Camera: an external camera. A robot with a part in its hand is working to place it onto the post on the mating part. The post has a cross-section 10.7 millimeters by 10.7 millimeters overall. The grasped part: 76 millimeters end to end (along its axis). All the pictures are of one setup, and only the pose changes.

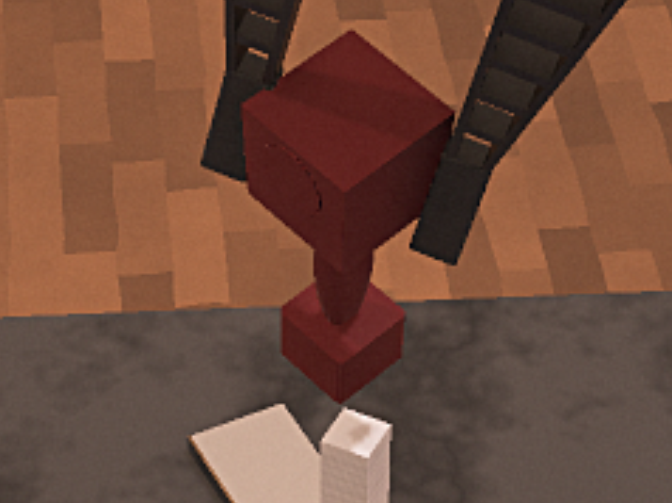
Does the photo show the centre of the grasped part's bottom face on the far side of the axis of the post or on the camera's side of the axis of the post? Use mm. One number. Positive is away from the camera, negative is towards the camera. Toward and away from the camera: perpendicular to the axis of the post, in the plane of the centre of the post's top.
3.7

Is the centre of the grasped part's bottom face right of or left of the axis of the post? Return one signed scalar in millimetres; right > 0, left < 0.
-3.2

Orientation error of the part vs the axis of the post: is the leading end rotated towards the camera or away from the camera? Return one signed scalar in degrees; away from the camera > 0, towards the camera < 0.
12

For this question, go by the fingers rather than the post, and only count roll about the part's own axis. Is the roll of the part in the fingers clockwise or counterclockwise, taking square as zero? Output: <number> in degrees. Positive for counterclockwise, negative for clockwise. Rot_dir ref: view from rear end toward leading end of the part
-27

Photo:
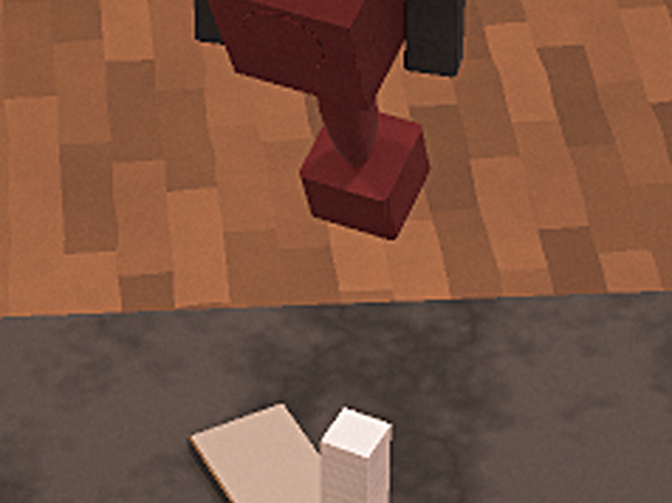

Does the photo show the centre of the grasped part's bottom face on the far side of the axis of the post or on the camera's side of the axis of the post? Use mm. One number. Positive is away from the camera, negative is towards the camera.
4.3

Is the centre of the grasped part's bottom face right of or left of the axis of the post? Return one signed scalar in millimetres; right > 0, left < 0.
2.1

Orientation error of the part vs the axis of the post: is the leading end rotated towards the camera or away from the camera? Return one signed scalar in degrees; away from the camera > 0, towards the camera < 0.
18

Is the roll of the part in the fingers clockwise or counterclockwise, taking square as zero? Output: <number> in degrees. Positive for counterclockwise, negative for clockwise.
-12

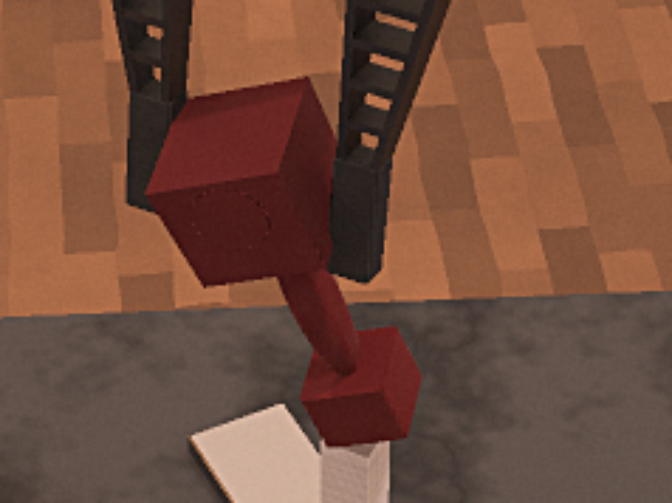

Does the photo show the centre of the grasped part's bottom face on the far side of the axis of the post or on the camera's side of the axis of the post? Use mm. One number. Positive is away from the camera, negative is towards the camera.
0.2

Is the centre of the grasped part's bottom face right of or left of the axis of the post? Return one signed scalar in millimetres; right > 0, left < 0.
3.8

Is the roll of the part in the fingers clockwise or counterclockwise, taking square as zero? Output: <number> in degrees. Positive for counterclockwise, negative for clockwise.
16

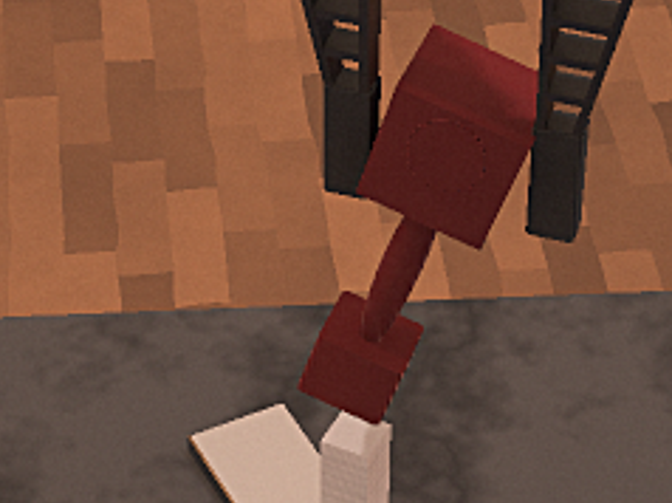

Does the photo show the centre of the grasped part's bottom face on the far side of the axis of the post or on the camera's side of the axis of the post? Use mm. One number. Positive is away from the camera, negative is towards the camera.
0.3

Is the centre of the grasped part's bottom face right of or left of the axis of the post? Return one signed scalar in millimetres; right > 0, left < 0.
-1.5

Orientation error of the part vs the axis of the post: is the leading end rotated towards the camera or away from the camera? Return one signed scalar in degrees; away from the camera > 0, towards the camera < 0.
-4

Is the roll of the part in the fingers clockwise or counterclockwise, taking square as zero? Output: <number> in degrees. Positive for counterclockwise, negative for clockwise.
1

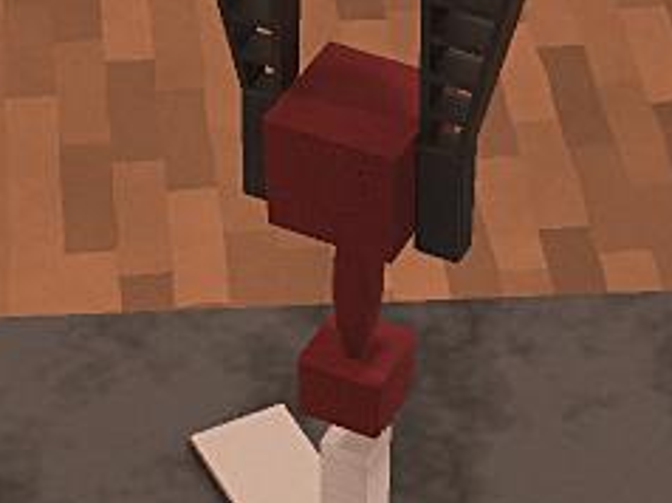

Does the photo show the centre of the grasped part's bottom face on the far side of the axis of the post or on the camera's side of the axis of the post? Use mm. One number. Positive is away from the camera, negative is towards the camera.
0.0

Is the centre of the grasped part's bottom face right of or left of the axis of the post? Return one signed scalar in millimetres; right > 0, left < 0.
0.0

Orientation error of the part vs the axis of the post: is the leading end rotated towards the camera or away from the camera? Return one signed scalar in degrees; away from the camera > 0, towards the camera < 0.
0

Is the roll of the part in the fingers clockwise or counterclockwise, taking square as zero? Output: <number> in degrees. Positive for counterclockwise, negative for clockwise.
0

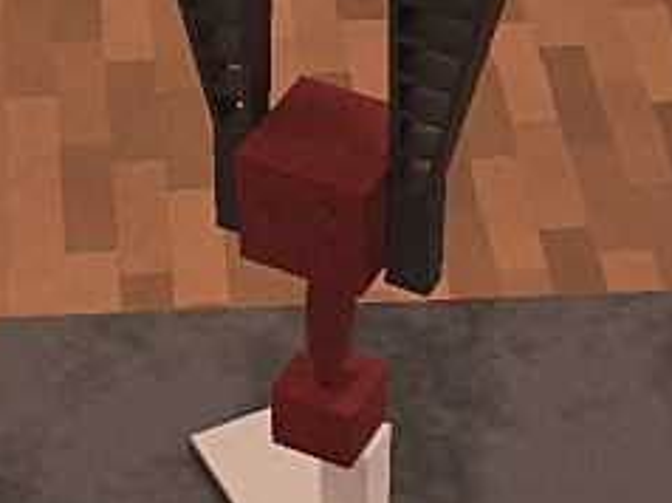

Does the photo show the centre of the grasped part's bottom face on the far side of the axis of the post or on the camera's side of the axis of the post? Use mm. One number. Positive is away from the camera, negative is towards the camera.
-0.5

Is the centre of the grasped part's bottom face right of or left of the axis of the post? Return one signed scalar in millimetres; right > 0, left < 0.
-5.4

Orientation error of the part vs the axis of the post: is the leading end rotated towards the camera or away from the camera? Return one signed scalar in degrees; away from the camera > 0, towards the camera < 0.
0

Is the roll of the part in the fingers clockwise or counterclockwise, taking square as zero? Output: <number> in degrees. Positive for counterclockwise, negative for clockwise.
0

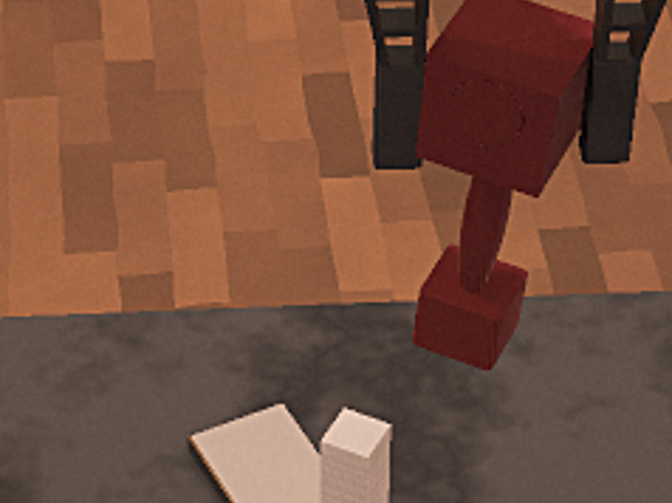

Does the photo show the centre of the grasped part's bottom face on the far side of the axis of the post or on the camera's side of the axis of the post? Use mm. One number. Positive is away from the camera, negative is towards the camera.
23.0

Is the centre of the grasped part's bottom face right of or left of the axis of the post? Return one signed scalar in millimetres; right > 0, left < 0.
22.0

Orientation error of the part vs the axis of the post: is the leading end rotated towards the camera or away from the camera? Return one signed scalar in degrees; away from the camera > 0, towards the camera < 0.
-1

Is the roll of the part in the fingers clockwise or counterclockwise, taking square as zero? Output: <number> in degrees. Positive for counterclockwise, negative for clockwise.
-28

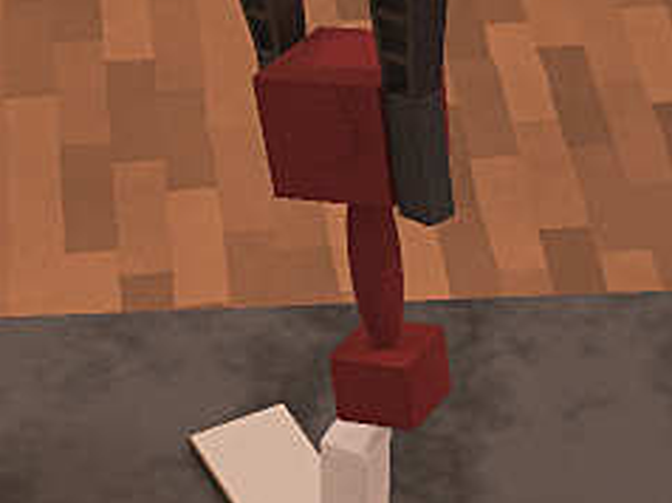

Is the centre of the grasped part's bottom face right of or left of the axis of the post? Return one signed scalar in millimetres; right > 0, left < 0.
7.9

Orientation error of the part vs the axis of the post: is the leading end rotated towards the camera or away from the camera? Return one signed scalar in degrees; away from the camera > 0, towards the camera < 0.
-16

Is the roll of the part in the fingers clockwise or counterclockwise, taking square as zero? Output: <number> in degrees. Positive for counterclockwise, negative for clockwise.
23
